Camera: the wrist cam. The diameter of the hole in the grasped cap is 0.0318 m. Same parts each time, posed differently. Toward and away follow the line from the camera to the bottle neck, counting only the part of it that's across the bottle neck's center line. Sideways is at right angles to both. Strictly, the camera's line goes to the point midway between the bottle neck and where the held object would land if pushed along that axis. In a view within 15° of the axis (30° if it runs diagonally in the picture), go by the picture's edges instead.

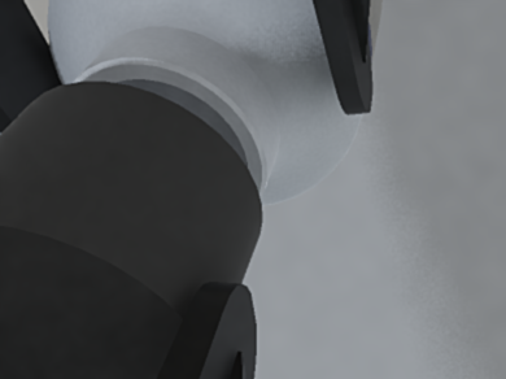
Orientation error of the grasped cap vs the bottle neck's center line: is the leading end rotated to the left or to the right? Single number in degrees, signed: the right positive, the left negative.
1

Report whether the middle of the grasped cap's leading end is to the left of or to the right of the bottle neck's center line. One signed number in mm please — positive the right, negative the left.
-0.1
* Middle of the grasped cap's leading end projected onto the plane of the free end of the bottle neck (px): (165, 158)

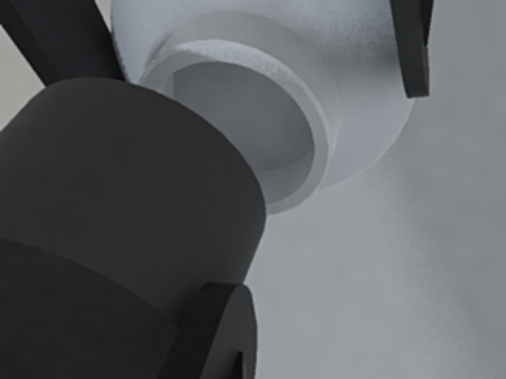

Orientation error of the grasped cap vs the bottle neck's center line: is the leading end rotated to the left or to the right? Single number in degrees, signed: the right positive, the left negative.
1

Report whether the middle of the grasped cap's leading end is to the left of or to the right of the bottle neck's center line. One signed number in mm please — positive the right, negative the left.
-7.6
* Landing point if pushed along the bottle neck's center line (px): (176, 138)

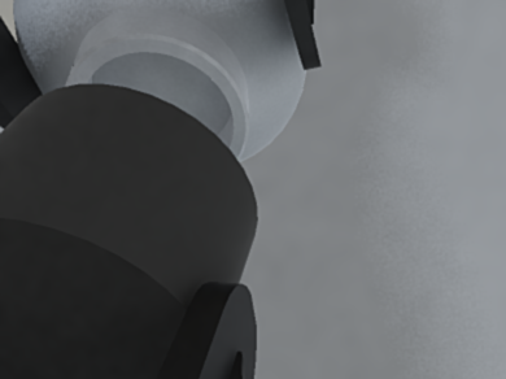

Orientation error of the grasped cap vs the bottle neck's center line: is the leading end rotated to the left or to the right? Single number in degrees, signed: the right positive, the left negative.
13

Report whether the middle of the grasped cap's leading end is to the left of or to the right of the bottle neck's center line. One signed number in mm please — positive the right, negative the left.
-1.4
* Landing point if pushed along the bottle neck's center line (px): (155, 101)

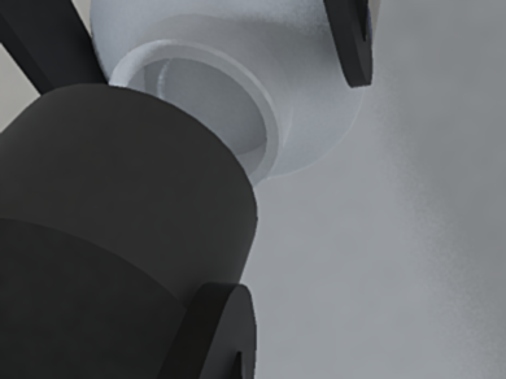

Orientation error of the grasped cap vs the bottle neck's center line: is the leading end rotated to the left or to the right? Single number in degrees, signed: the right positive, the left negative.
0

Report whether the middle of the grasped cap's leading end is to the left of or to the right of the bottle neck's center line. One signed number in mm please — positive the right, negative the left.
-2.3
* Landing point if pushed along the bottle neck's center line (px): (191, 107)
